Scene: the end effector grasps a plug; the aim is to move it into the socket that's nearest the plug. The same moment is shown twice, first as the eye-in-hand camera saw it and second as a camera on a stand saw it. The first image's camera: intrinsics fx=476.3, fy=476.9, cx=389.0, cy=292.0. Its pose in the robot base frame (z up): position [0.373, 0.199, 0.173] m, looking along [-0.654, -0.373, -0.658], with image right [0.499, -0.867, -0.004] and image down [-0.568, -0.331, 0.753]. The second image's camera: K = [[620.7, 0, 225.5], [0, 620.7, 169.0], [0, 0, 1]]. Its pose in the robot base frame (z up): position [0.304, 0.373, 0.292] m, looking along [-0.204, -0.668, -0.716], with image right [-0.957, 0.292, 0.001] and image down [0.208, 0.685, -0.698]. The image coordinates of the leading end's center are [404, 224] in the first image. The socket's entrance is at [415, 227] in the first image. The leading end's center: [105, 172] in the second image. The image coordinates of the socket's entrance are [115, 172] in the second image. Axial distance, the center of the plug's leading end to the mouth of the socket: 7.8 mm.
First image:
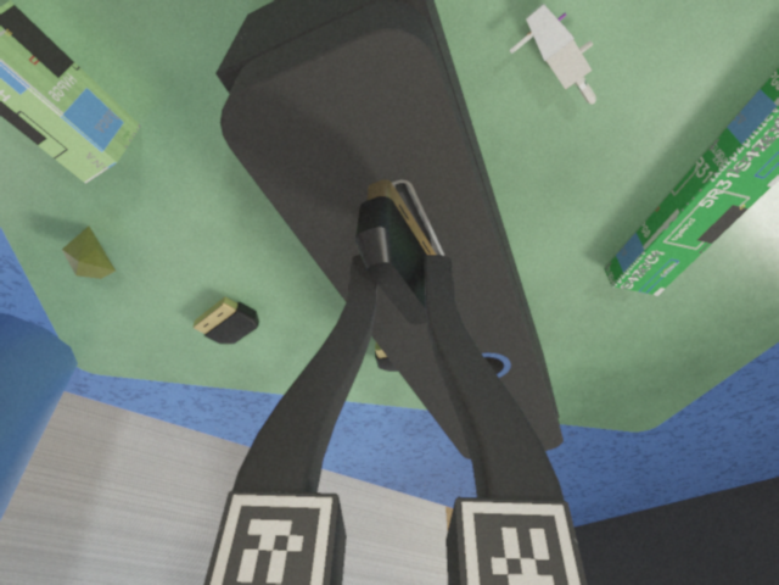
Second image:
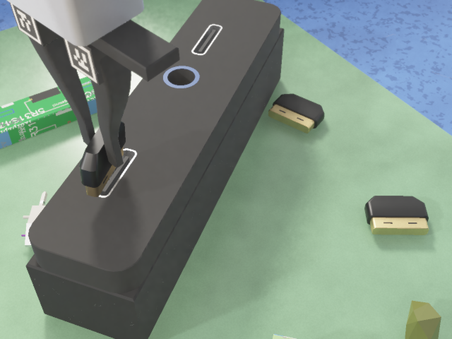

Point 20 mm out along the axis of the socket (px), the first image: [417, 275]
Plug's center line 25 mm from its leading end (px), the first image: [401, 294]
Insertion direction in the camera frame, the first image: [0.00, -0.75, 0.66]
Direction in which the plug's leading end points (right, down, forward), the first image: [0.06, -0.78, 0.62]
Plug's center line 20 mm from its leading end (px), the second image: [102, 143]
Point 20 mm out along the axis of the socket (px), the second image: [110, 143]
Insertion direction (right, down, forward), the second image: [0.00, 0.70, 0.72]
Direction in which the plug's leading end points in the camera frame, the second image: [-0.07, 0.69, 0.72]
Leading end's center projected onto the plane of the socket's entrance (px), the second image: [107, 183]
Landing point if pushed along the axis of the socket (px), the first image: [404, 206]

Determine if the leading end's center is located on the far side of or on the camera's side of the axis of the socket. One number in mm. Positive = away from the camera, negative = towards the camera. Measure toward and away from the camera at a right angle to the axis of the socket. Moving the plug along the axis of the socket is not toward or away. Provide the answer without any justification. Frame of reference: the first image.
-8

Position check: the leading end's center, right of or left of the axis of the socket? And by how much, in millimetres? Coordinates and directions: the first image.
Left, 3 mm

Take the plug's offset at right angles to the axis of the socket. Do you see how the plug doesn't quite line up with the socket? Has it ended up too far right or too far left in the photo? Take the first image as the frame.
It's ended up too far left.

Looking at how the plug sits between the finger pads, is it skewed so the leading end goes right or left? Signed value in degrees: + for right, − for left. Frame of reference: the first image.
1

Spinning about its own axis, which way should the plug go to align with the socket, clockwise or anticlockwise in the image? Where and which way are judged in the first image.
It should go clockwise.

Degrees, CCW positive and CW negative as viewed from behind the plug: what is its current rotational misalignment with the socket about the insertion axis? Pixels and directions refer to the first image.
4°

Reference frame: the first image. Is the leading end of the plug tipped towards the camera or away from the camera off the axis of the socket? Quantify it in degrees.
Towards, 2 deg

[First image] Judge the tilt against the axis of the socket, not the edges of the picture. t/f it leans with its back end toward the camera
false

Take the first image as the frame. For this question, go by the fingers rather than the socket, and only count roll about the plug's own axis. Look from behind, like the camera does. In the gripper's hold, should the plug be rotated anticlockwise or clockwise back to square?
It should be rotated clockwise by 27 degrees.

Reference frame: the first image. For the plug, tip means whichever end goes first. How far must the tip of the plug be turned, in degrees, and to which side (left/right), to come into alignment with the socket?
3 degrees, left

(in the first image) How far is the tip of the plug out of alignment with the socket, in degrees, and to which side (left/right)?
3 degrees, right

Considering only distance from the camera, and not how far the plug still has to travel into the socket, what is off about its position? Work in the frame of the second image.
It is too close to the camera

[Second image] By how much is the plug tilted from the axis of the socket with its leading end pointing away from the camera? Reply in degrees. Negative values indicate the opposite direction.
1
